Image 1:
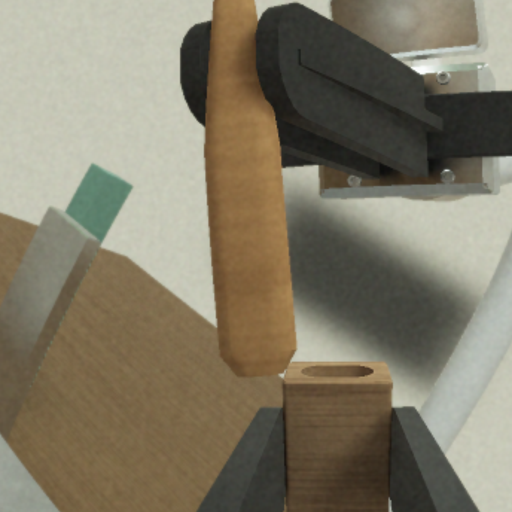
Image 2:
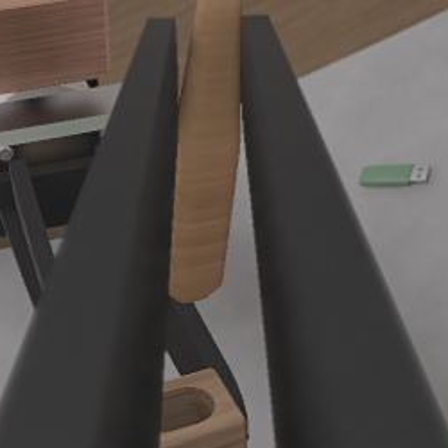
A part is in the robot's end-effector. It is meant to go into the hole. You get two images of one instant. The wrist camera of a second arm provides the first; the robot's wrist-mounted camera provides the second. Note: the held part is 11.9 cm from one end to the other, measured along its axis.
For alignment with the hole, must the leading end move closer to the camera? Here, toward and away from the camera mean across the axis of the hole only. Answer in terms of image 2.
yes
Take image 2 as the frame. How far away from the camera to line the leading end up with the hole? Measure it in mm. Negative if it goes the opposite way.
-29.1
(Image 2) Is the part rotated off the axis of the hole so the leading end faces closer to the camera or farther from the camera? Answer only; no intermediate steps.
farther
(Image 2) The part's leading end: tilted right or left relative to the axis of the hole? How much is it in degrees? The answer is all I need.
7.1° left
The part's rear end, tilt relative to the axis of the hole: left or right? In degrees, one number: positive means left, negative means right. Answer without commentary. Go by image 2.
-7.1
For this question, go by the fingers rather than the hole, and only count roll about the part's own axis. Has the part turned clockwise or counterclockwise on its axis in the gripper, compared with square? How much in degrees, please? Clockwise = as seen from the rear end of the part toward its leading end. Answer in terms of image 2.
21.2° counterclockwise
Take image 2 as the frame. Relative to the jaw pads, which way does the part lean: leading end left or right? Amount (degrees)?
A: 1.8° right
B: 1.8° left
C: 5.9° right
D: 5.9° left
D
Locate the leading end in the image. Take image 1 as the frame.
(260, 374)
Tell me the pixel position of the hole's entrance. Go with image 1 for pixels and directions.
(337, 371)
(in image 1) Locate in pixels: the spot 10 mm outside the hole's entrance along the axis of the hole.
(337, 326)
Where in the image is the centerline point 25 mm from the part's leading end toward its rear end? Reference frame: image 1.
(247, 232)
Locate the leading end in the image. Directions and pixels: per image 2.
(190, 293)
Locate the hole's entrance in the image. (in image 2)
(174, 409)
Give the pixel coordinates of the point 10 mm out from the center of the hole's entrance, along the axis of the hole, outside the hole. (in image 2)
(170, 375)
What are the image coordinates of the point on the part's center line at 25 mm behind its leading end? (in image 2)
(199, 209)
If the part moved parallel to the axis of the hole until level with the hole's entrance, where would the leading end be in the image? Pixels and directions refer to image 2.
(192, 314)
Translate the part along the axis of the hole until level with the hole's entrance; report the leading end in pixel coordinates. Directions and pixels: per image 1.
(261, 409)
